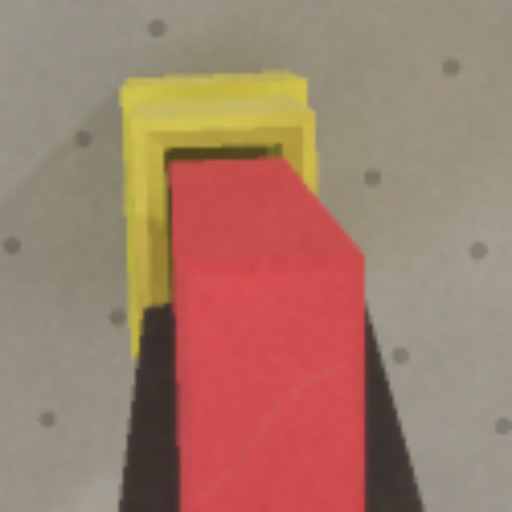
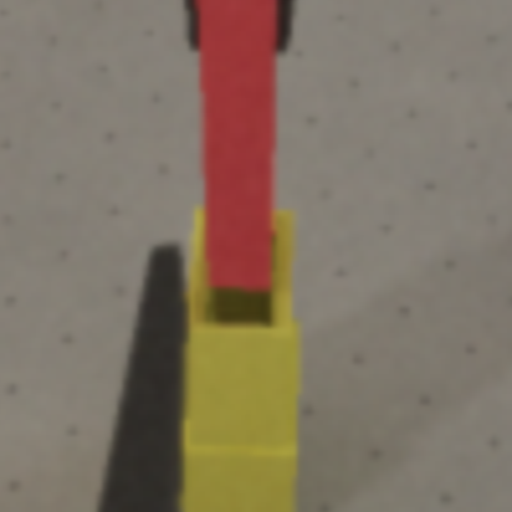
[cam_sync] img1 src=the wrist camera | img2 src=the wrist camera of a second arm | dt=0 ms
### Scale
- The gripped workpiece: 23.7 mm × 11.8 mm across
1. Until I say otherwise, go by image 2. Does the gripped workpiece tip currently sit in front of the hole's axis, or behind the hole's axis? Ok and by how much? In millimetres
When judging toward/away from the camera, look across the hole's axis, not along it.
0.0 mm

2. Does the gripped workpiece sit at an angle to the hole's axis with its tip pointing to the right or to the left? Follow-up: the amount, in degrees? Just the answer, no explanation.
0°

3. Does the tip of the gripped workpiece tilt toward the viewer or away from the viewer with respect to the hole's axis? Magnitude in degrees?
0°
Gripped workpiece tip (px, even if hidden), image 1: [229, 271]
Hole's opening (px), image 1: [226, 261]
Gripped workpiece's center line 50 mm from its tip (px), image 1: [253, 366]
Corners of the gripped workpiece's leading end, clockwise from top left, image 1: [178, 169], [275, 165], [278, 371], [184, 374]
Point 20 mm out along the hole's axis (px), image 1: [233, 290]
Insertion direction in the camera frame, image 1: [0.05, -0.22, 0.97]
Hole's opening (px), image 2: [241, 269]
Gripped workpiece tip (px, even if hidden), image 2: [241, 243]
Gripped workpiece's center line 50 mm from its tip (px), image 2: [240, 41]
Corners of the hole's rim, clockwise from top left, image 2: [211, 221], [277, 223], [273, 319], [204, 317]
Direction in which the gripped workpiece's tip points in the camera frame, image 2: [0.01, 0.63, 0.78]
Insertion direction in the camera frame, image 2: [0.01, 0.63, 0.78]
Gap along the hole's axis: 7.4 mm
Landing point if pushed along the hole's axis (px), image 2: [241, 269]
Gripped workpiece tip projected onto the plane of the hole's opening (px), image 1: [226, 261]

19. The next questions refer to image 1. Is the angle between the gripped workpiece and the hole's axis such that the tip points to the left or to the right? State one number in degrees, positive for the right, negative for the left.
0
